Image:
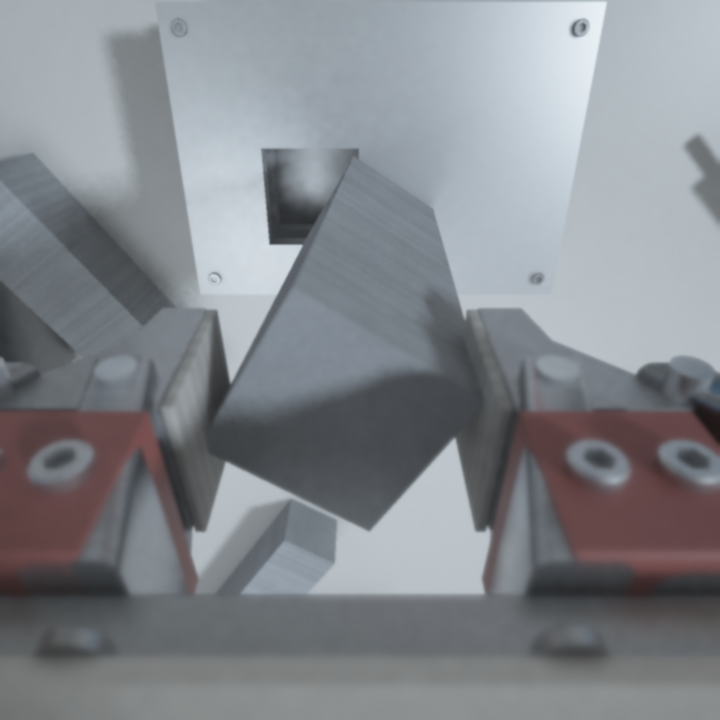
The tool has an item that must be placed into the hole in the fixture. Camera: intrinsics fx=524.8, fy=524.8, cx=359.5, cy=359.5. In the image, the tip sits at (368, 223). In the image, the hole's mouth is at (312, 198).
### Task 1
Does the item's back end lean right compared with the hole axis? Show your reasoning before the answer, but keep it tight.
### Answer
Tip at (368, 223)
50 mm back along its center line: (359, 281)
If it were straight, that would be at (372, 281)
The difference has a component of 12.9 px left
At about 4.59 px/mm, that's 12.9 / 4.59 = 2.8 mm
Its back end leans asin(2.8 / 50) = 3° that way, so its tip points right
Answer: No
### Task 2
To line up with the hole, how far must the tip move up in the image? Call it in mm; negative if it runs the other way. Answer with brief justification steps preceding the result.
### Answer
Tip at (368, 223), hole at (312, 198)
Gap along the axis ≈ 1.2 mm
Pushed straight in, it lands at (368, 222)
Its miss has a component of 23.3 px down in the image
Scale that way ≈ 3.38 px/mm
Offset = 23.3 / 3.38 = 6.9 mm
Answer: 6.9
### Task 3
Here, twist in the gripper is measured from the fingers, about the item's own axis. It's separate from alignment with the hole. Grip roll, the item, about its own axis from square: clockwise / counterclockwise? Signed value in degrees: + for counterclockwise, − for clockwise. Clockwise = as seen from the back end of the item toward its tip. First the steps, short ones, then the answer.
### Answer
Across its tip, its midline runs from (329, 198) to (406, 247)
Square in the fingers, that would run from (323, 222) to (414, 223)
So it's rolled about 32° clockwise
Answer: -32
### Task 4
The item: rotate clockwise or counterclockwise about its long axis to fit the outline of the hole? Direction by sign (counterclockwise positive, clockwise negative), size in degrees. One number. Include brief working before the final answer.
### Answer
Across its tip, its midline runs from (329, 198) to (406, 247)
Matched to the hole, that would run from (323, 222) to (414, 223)
So it's rolled about 32° clockwise
Answer: 32
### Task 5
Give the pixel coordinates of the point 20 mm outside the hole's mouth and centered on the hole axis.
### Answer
(306, 215)
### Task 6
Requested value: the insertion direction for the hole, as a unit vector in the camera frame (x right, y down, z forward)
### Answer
[0.00, -0.48, 0.88]
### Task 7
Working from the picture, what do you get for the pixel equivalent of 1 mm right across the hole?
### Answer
3.4
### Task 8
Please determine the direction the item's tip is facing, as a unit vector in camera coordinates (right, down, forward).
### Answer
[0.06, -0.48, 0.87]
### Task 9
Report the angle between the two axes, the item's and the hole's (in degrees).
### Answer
3 degrees
